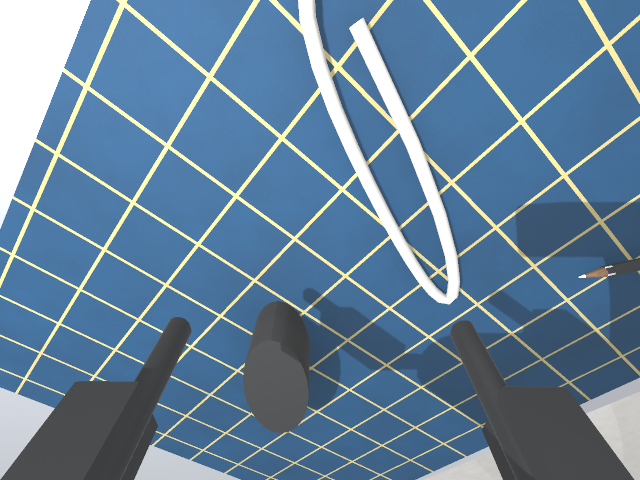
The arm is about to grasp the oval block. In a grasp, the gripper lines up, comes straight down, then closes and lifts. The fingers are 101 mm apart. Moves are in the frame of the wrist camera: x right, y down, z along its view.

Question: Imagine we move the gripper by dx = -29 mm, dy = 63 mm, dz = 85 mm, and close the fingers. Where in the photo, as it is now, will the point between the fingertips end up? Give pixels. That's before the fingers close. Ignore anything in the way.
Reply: (276, 385)

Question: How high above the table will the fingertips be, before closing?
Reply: 28 mm

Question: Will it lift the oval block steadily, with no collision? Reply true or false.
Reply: true

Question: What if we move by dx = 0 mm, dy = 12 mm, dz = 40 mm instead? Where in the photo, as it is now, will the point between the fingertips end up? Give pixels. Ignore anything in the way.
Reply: (320, 326)

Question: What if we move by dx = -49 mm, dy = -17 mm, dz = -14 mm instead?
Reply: (178, 288)
